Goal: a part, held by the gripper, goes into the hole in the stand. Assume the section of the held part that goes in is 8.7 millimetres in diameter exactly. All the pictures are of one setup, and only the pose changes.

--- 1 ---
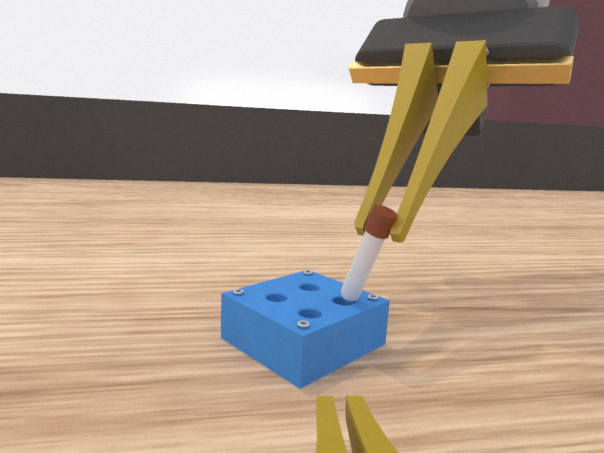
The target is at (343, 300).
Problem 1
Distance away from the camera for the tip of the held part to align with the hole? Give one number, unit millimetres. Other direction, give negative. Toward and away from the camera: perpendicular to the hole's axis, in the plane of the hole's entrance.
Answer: -1.0
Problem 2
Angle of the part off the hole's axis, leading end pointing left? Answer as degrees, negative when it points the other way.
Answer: +16
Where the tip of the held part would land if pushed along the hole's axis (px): (347, 300)

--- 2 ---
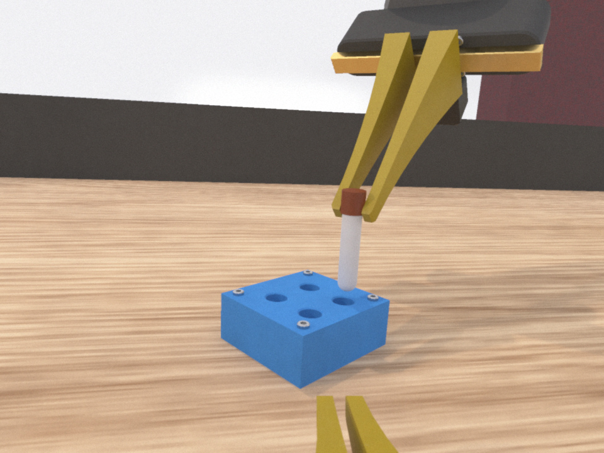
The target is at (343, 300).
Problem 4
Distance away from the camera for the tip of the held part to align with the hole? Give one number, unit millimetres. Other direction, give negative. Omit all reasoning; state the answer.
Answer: -2.3
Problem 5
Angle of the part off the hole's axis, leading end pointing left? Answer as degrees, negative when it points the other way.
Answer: 0
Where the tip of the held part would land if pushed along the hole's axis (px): (345, 298)

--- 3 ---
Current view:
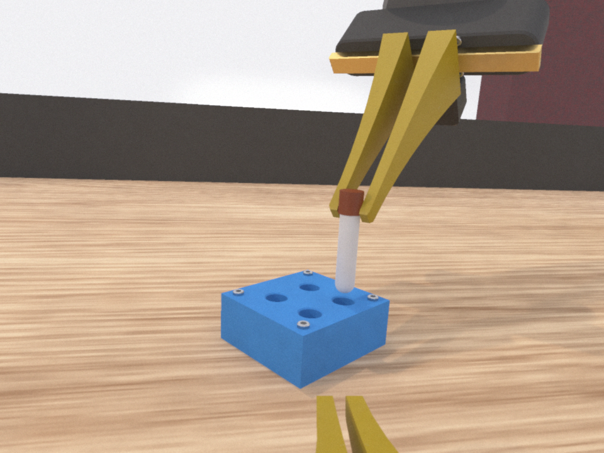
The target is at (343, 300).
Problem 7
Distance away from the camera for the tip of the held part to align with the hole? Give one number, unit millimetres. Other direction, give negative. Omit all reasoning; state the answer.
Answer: 0.0
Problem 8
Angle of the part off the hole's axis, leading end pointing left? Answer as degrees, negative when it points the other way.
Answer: 0
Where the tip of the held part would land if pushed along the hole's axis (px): (343, 300)

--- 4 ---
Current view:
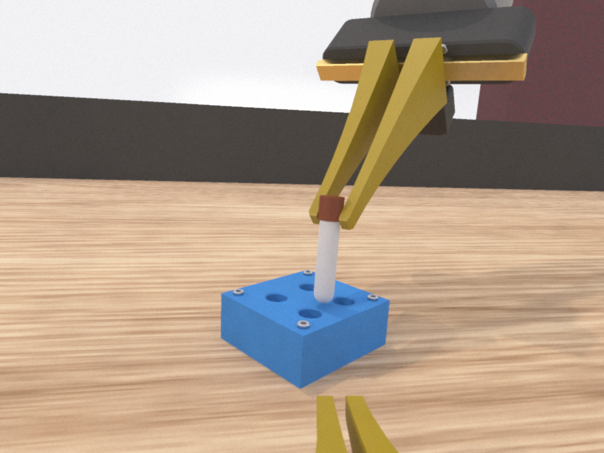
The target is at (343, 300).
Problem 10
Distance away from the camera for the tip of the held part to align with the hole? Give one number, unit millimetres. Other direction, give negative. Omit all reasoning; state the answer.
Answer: +8.5
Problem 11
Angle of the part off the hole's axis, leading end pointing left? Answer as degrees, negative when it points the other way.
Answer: +1
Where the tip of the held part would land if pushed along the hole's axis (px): (322, 306)
